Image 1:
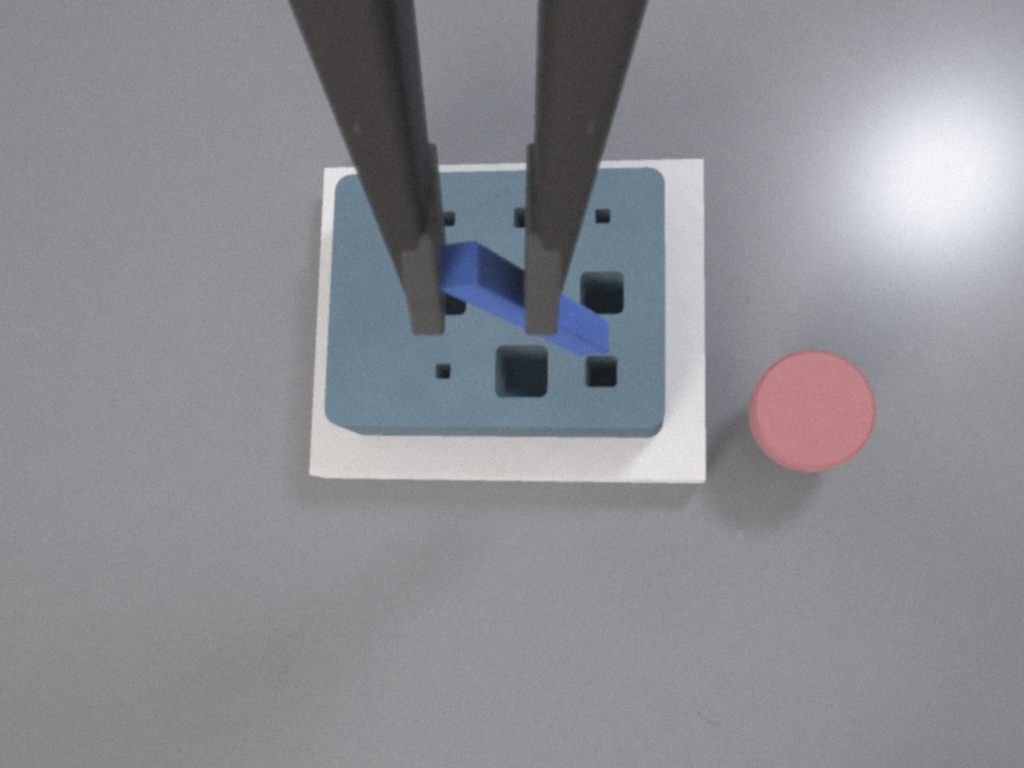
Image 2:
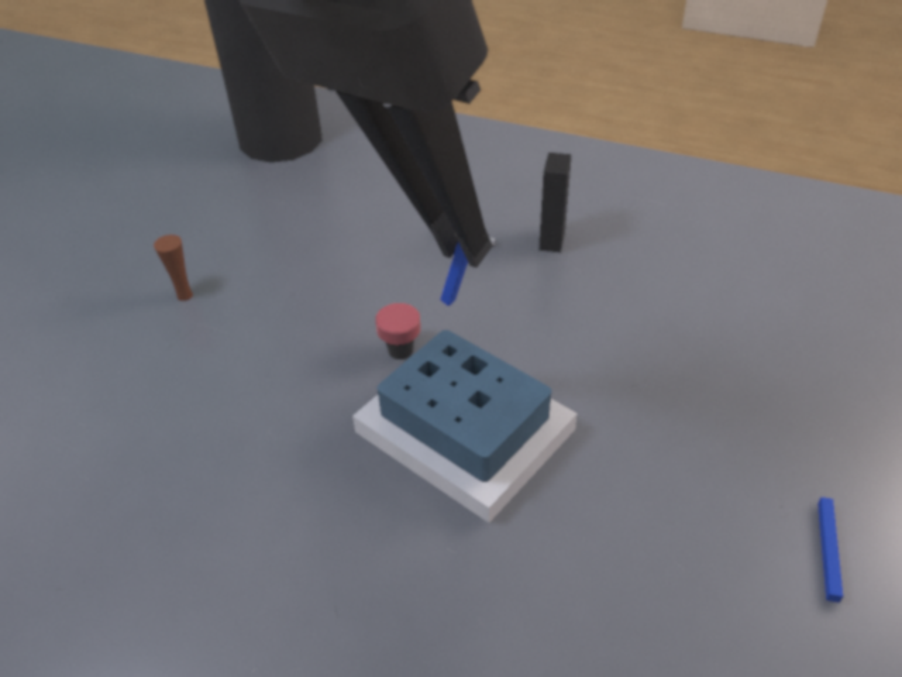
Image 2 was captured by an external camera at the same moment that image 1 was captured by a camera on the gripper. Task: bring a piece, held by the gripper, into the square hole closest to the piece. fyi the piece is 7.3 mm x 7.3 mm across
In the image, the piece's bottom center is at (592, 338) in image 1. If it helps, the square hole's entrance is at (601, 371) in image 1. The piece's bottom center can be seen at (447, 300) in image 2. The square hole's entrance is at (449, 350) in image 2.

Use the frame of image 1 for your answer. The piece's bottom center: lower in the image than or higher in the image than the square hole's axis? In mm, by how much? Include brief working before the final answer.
Bottom at (592, 338), square hole at (601, 371)
Gap along the axis ≈ 43.9 mm
Pushed straight in, it lands at (601, 371)
Its miss has a component of 0.3 px down in the image
Scale that way ≈ 3.9 px/mm
Offset = 0.3 / 3.9 = 0.1 mm
=> Lower, 0.1 mm

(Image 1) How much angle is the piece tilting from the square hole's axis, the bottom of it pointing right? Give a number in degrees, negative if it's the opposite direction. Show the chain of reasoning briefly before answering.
Bottom at (592, 338)
50 mm back along its center line: (494, 285)
If it were straight, that would be at (578, 279)
The difference has a component of 84.8 px left
At about 5.98 px/mm, that's 84.8 / 5.98 = 14.2 mm
Its back end leans asin(14.2 / 50) = 16° that way, so its bottom points right
=> 16

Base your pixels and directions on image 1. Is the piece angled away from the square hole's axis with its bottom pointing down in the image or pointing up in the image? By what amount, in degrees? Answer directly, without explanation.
0°
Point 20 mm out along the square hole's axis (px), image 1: (597, 357)
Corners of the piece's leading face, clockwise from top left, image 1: (576, 322), (609, 319), (609, 353), (576, 356)
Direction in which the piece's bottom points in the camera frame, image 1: [0.40, 0.14, 0.91]
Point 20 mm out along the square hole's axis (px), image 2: (448, 328)
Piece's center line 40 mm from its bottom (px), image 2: (461, 258)
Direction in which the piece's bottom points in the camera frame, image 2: [-0.20, 0.56, 0.80]
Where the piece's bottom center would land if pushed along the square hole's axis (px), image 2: (449, 350)

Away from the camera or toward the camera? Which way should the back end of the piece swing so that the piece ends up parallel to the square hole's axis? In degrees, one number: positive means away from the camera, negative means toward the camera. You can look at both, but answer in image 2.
11

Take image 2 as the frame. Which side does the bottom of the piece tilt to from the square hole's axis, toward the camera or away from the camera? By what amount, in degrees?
Away, 11°
